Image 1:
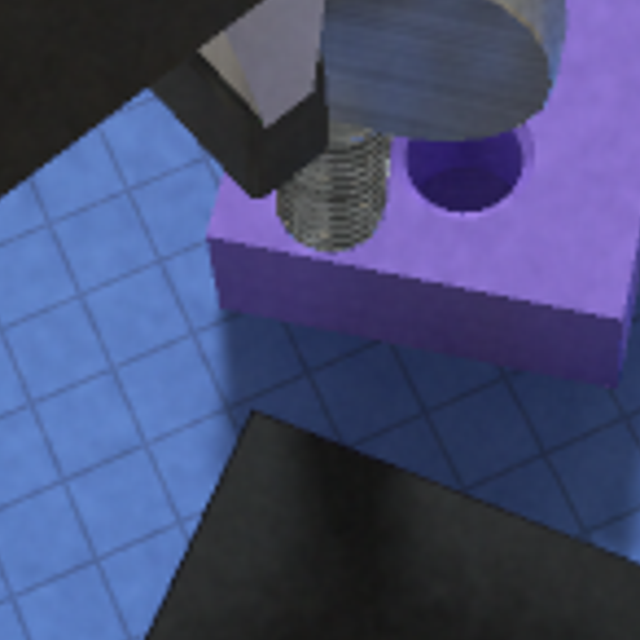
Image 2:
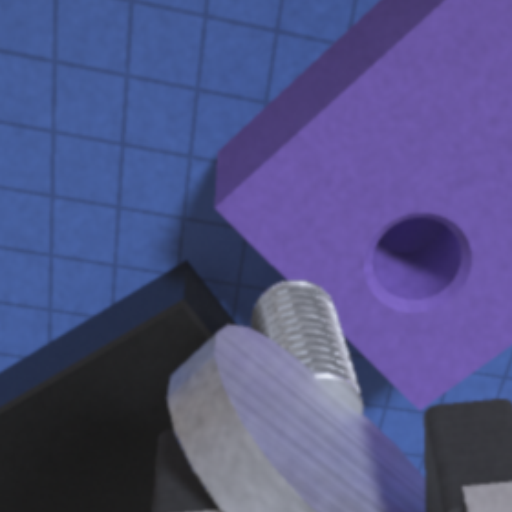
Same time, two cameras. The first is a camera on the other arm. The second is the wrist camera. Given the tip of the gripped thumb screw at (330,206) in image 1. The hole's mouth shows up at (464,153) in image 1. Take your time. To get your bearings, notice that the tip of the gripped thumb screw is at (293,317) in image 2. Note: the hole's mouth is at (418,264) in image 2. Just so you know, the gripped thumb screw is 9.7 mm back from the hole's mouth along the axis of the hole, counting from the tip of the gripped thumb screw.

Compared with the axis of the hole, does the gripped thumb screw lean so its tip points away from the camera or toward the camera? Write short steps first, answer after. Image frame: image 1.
If it were straight, the gripped thumb screw would be seen about 26° from end-on
It's seen about 30° from end-on
Its tail end leans 30 - 26 = 4° away from the camera, so its tip points toward the camera
So: Toward
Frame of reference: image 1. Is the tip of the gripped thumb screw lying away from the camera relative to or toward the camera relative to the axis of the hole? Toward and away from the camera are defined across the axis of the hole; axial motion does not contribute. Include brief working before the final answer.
Image 1: tip at (330,206), hole at (464,153)
Image 2: tip at (293,317), hole at (418,264)
Let g be the gap along the axis, d the offset away from image 1's camera, and s the offset to the right in image 1
s ≈ -12.4 mm
In image 1 it looks -4.4 mm out along the axis: 0.45 g + 0.89 d + 0.04 s = -4.4
In image 2 it looks 2.1 mm out along the axis: 0.49 g - 0.58 d + 0.65 s = 2.1
Solving: g = 9.7 mm, d = -9.3 mm
So: Toward
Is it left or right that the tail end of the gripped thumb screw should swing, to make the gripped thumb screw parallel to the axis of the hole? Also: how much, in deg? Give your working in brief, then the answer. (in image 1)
Tip at (330,206)
30 mm back along its center line: (339,20)
If it were straight, that would be at (312,40)
The difference has a component of 27.6 px right
At about 12.36 px/mm, that's 27.6 / 12.36 = 2.2 mm
Its tail end leans asin(2.2 / 30) = 4° that way, so its tip points left
So: Left, 4°
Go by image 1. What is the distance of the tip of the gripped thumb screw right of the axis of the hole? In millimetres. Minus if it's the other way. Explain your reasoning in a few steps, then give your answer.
Tip at (330,206), hole at (464,153)
Gap along the axis ≈ 9.7 mm
Pushed straight in, it lands at (336,253)
Its miss has a component of 134.4 px left
Scale that way ≈ 10.84 px/mm
Offset = 134.4 / 10.84 = 12.4 mm
So: -12.4
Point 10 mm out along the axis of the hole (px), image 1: (462,102)
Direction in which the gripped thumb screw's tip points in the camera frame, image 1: [-0.01, 0.61, 0.79]
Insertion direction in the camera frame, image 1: [0.06, 0.56, 0.83]
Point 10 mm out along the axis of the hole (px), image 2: (427,307)
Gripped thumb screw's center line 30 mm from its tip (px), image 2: (332,480)
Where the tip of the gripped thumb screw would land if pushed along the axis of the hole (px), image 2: (291,275)
